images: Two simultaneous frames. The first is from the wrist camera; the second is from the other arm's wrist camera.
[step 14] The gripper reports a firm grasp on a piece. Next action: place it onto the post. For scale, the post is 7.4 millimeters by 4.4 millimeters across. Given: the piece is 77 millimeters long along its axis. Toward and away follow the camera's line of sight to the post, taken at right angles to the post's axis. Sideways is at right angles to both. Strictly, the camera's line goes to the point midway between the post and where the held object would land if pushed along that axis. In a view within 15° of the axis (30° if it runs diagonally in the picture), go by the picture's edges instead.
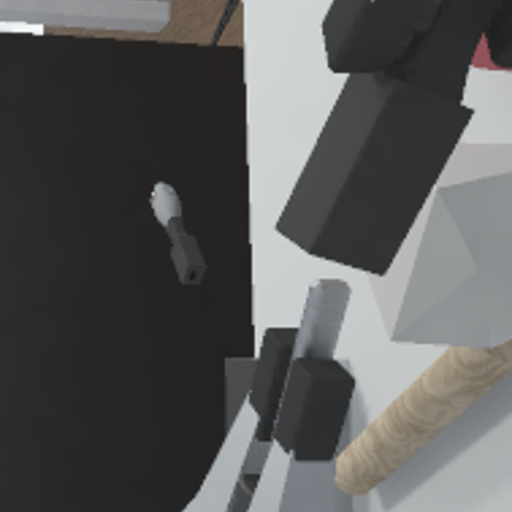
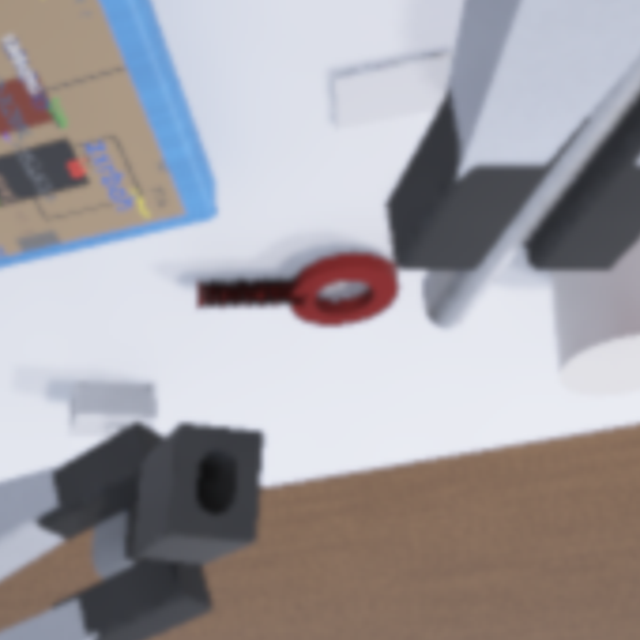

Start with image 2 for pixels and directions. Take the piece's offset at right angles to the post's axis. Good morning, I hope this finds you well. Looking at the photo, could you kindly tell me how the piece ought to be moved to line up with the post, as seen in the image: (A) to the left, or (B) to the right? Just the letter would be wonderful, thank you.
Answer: B
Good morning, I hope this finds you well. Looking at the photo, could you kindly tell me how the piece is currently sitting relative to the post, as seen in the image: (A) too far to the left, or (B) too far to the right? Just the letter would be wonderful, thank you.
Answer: A
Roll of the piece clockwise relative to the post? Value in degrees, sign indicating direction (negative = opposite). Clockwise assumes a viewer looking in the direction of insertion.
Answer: -6
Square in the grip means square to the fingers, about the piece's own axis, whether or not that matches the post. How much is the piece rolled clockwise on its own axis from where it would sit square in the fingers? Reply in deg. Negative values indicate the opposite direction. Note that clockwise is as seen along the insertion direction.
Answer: -15
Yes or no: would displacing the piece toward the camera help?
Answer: No
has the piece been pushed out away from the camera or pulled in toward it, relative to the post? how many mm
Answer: pulled in toward the camera, 26 mm
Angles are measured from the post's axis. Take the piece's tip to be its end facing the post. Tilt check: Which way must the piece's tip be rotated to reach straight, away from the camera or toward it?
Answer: The tip must be rotated 12° away from the camera.
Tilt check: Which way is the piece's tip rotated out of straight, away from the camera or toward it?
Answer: The tip is rotated 12° toward the camera.
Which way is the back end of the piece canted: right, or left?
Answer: It's canted left.
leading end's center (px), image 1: (327, 252)
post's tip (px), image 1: (332, 281)
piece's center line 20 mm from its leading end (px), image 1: (395, 121)
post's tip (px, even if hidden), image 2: (438, 305)
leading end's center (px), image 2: (216, 482)
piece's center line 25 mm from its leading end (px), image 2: (175, 511)
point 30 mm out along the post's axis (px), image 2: (351, 426)
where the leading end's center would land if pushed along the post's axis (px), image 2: (242, 432)
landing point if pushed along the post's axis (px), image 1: (306, 334)
